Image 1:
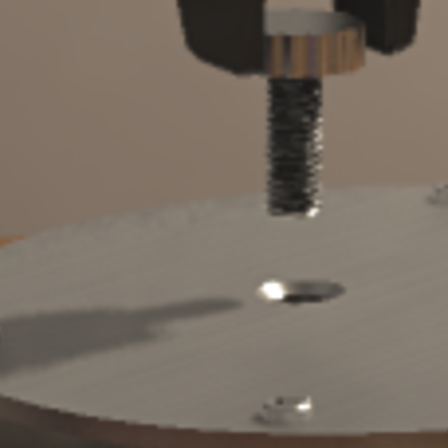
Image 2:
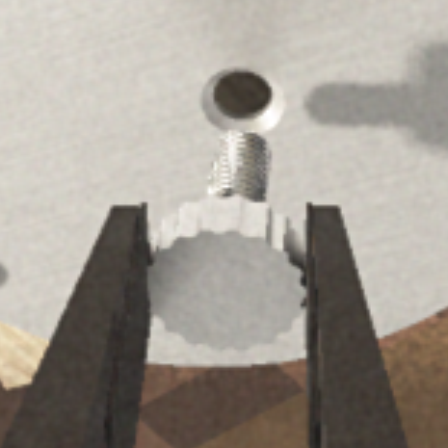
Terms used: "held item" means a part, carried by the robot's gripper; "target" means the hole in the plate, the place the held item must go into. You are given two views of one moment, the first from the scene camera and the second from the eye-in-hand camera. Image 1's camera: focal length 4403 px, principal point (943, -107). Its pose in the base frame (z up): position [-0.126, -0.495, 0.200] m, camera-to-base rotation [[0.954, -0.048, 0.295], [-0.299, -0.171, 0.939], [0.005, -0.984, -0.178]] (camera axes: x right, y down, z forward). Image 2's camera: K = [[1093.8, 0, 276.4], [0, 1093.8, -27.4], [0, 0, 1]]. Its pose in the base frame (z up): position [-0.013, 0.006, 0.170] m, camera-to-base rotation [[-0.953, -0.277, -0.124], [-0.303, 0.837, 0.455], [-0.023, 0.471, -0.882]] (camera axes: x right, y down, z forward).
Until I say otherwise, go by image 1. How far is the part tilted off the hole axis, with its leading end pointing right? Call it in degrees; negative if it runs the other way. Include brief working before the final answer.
Leading end at (293, 211)
20 mm back along its center line: (294, 70)
If it were straight, that would be at (290, 70)
The difference has a component of 4.5 px right
At about 7.34 px/mm, that's 4.5 / 7.34 = 0.6 mm
Its back end leans asin(0.6 / 20) = 2° that way, so its leading end points left
=> -2
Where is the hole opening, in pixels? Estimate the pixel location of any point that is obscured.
(300, 291)
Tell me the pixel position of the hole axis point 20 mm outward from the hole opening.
(297, 151)
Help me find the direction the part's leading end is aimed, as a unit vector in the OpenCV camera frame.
[-0.03, 0.99, 0.16]
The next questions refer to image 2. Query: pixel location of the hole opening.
(242, 101)
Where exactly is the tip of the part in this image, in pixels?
(243, 151)
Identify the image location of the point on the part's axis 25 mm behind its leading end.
(226, 281)
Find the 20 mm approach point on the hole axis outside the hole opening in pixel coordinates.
(234, 189)
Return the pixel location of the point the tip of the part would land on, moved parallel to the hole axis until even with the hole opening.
(247, 103)
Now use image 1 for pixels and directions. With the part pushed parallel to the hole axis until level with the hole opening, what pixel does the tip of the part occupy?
(295, 292)
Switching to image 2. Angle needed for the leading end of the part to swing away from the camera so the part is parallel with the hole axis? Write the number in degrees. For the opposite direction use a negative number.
0
